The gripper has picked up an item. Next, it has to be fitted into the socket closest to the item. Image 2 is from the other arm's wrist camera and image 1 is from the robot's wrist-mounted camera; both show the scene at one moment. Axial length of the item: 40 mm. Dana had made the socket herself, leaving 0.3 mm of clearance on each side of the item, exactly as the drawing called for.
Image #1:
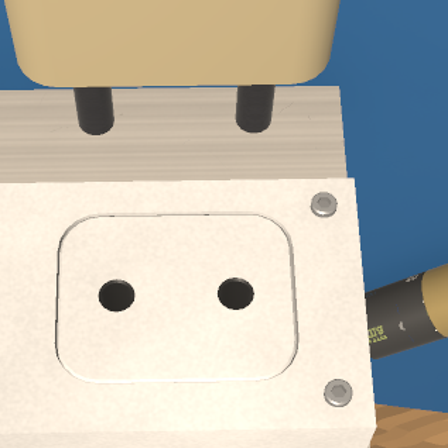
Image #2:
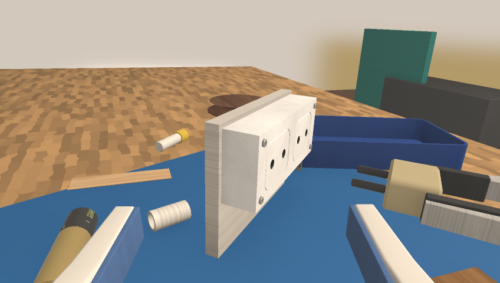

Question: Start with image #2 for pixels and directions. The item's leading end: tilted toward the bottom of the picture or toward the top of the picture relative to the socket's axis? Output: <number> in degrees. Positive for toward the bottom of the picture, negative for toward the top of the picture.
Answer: 0
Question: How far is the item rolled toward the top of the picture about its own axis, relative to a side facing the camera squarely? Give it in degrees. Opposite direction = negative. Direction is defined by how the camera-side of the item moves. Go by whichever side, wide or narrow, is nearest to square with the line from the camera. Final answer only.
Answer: -24
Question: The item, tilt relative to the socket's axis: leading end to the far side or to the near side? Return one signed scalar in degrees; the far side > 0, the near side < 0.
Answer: 0
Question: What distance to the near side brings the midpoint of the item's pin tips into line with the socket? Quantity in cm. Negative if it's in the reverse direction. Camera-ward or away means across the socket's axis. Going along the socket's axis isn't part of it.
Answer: 0.0
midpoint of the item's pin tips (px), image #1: (175, 121)
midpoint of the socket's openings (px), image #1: (176, 294)
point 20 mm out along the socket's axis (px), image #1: (174, 228)
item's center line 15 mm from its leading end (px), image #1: (173, 36)
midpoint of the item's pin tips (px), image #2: (354, 175)
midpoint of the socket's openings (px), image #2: (278, 158)
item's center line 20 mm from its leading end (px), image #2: (393, 183)
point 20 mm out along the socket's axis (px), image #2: (310, 165)
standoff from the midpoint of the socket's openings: 4.5 cm
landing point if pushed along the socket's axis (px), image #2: (278, 158)
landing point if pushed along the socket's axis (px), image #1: (178, 295)
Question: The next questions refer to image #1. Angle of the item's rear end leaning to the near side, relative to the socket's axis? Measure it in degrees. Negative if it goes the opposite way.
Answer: 0
